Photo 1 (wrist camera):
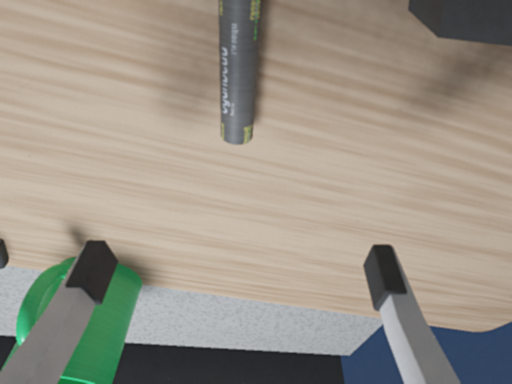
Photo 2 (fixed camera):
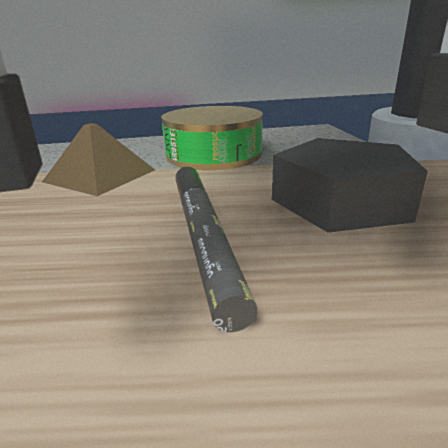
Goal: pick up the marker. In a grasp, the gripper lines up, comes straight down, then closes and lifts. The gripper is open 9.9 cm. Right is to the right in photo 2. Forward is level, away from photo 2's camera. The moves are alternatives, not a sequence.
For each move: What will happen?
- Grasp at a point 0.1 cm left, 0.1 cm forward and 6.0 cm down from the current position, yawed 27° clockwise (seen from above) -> A finger catches its edge, and pushes it aside.
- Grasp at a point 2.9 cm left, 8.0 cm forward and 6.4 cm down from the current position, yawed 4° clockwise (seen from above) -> It's held firmly, and lifts cleanly.
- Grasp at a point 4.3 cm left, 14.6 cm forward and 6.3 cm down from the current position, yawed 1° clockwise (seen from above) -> It's held firmly, and lifts cleanly.
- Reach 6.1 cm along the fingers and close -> The fingers miss it, and close on air.
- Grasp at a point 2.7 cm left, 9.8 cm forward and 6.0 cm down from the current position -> A finger hits the pentagonal plastic block on the way in.
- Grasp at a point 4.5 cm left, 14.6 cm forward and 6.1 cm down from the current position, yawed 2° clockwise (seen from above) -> It's held firmly, and lifts cleanly.
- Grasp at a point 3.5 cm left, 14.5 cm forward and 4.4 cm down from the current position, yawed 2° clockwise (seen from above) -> The fingers miss it, and close on air.
